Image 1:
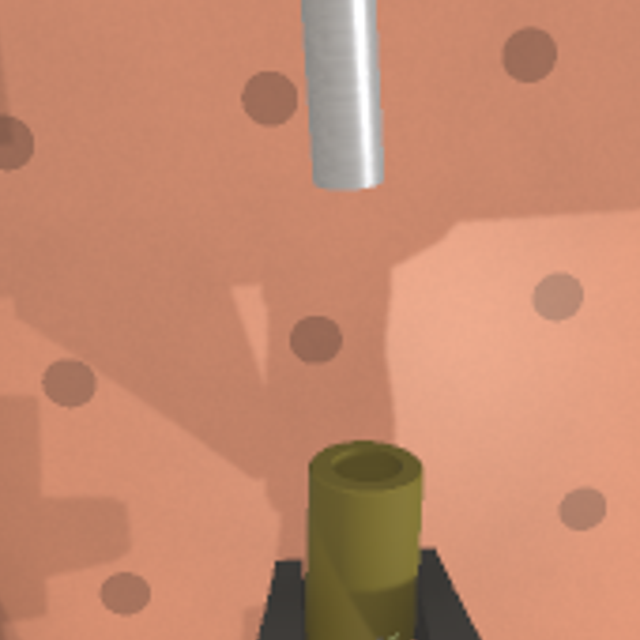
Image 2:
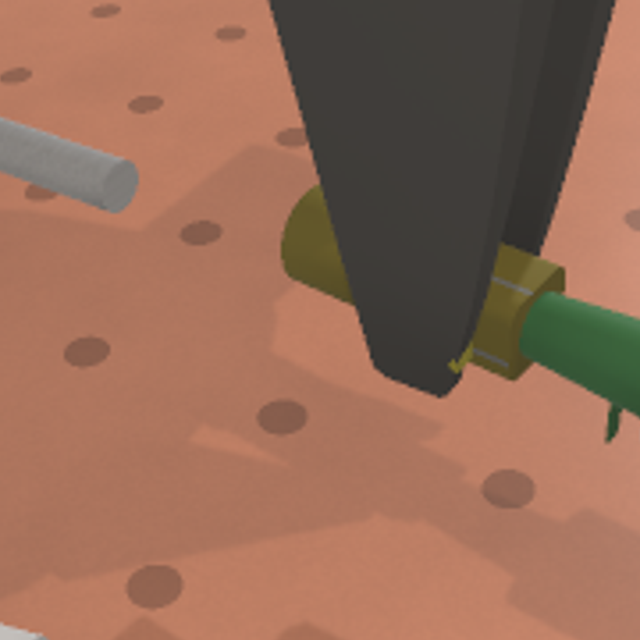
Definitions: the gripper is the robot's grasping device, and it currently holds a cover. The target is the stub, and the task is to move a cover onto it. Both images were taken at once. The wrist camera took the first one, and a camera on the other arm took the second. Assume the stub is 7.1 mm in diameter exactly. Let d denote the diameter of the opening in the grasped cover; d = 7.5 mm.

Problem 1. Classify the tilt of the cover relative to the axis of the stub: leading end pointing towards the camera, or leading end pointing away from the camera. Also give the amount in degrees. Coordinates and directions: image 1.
away, 1.1 degrees
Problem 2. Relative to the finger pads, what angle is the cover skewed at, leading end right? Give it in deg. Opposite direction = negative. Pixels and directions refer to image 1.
5.4
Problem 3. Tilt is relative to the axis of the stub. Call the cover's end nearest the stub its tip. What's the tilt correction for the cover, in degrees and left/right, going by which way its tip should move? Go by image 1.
5.3° left
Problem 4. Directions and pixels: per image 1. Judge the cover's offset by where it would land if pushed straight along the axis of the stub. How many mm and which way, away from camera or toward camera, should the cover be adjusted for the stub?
4 mm away from the camera.
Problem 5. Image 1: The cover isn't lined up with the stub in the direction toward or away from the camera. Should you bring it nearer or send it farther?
Farther
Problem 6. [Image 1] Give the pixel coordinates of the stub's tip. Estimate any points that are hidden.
(348, 180)
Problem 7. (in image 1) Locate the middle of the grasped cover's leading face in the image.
(366, 465)
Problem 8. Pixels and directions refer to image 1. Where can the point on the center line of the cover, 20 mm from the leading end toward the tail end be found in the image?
(359, 630)
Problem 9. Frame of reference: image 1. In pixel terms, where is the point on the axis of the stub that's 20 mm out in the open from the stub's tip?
(359, 365)
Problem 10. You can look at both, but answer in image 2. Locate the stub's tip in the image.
(120, 186)
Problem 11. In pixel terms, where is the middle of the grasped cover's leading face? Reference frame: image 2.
(313, 231)
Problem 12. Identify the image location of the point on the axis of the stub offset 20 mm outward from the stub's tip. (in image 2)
(245, 231)
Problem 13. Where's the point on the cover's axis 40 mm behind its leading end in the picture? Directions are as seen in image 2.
(623, 359)
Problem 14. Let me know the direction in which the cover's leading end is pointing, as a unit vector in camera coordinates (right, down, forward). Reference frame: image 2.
[-0.79, -0.34, 0.51]
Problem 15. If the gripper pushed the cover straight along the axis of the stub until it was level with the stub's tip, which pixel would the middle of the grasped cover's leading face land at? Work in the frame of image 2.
(116, 163)
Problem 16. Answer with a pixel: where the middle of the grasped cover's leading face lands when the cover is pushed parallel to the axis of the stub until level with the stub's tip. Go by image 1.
(350, 189)
